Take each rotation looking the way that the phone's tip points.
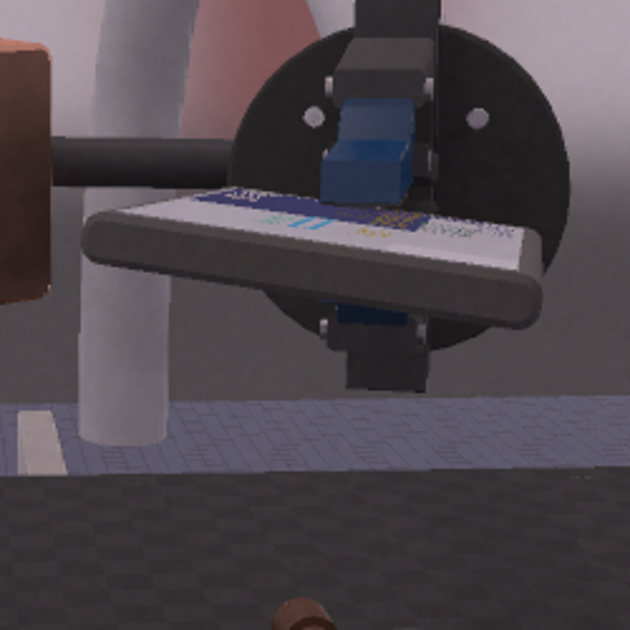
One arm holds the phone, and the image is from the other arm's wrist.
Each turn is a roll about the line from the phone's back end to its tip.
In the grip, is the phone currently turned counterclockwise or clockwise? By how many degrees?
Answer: 7° counterclockwise
